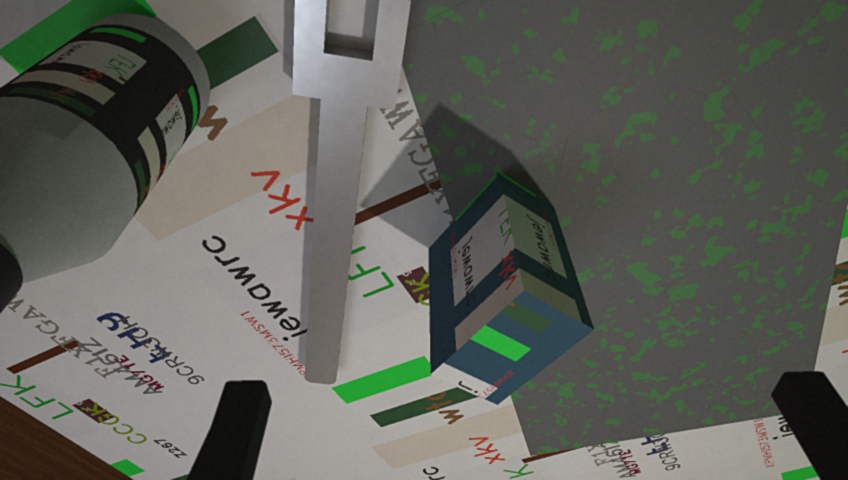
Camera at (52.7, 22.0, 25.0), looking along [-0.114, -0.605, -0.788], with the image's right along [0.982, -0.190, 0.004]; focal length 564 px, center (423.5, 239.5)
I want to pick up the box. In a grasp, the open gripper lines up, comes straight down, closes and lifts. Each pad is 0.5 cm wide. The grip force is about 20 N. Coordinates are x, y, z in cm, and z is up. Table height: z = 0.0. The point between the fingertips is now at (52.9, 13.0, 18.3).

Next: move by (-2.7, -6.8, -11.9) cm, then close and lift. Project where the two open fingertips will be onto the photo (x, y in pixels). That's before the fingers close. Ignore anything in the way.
(323, 268) and (543, 265)

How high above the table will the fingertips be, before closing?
6.4 cm

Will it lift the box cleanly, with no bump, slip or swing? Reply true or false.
false

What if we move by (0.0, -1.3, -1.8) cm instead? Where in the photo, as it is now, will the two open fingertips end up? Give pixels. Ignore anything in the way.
(306, 359) and (724, 352)

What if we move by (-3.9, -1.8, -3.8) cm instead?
(187, 334) and (542, 328)
